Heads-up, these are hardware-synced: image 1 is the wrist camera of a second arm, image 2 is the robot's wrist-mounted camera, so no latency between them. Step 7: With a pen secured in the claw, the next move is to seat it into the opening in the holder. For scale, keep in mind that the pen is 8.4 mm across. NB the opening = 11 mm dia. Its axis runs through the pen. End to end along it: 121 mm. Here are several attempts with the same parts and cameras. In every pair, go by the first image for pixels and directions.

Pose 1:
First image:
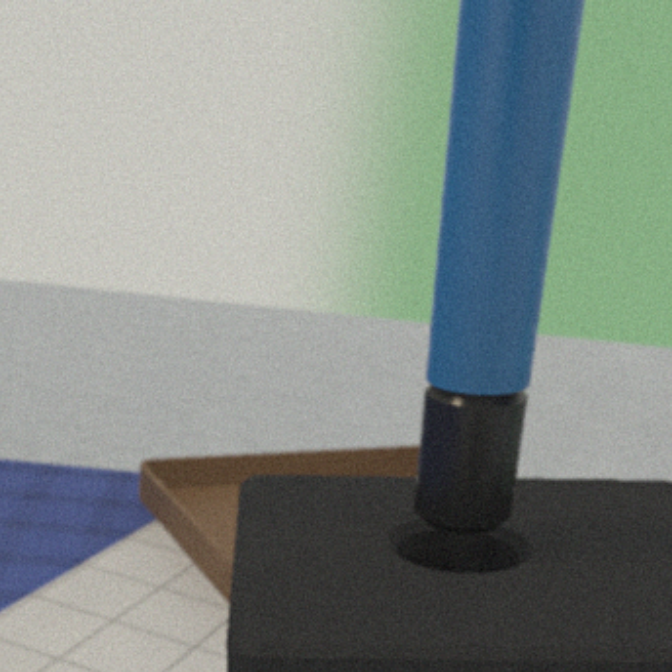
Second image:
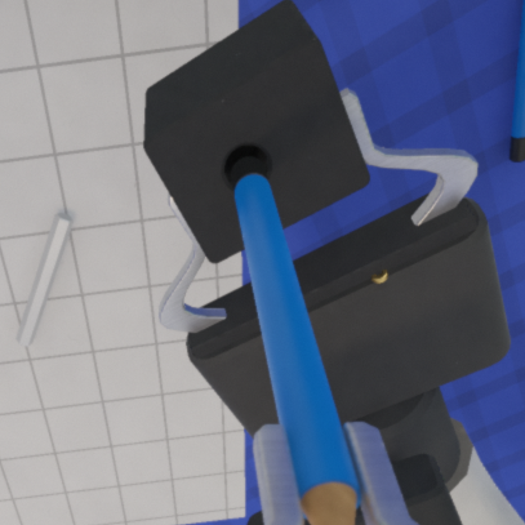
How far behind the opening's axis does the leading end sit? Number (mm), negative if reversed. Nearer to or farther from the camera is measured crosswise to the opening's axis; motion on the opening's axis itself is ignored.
0.0

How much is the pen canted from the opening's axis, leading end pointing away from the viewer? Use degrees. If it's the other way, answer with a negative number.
0
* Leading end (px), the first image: (461, 520)

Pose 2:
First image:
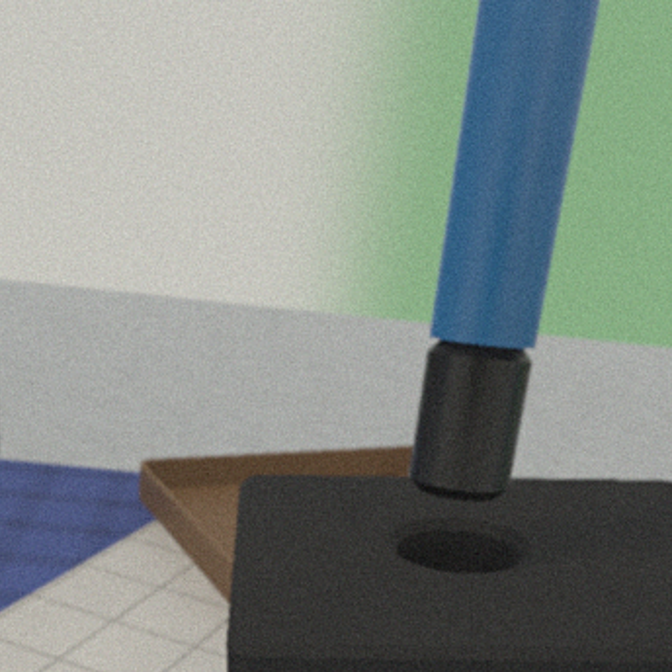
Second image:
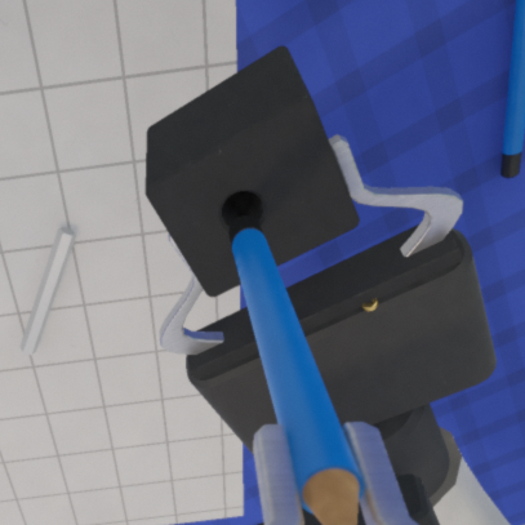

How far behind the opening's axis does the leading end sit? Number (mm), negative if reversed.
-2.3

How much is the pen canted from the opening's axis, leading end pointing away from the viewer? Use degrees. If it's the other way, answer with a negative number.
-10
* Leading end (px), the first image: (456, 493)

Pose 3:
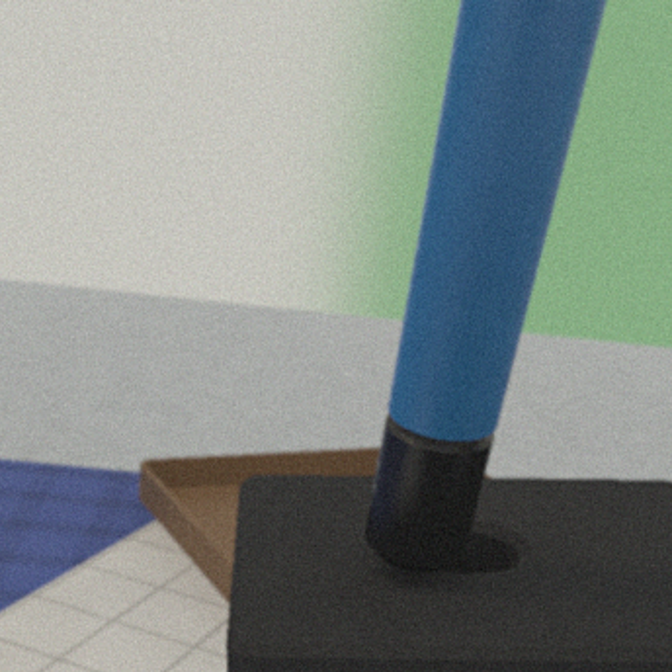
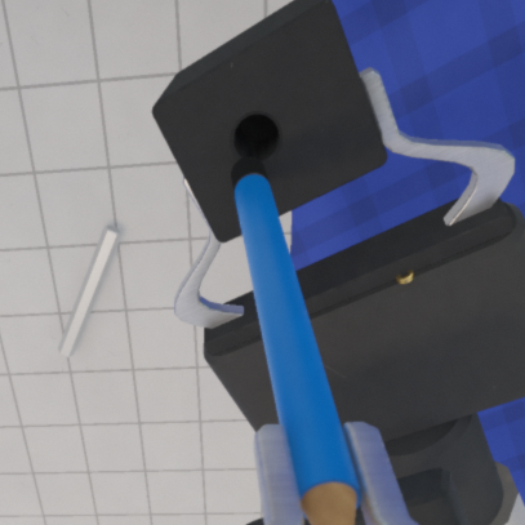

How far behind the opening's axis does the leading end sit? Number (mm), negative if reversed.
-6.3

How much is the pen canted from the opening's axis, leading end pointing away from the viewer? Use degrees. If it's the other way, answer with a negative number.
+8
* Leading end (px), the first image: (413, 550)

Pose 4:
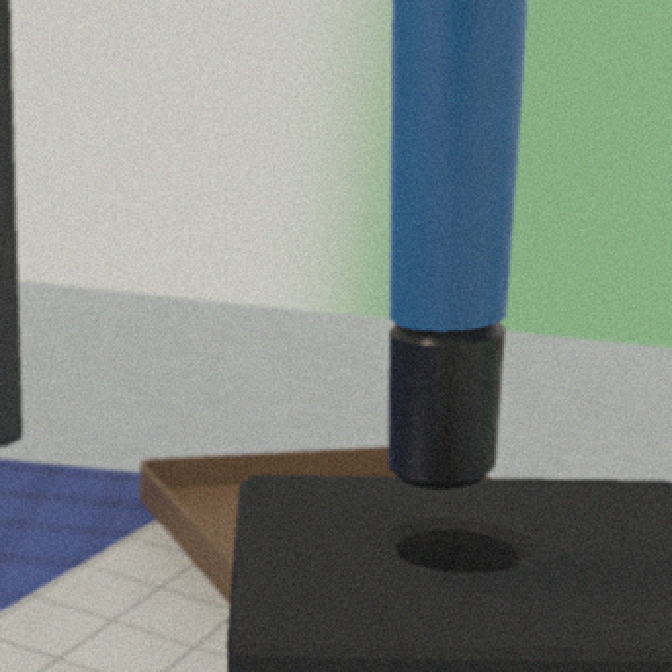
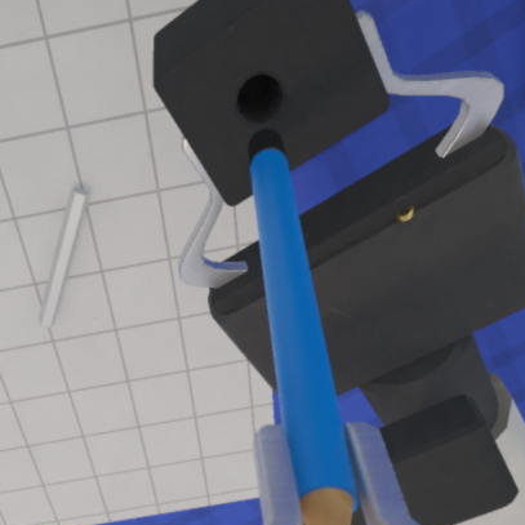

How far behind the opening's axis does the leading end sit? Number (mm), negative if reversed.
-7.1

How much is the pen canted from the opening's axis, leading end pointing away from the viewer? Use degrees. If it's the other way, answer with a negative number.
+3
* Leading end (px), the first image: (441, 474)
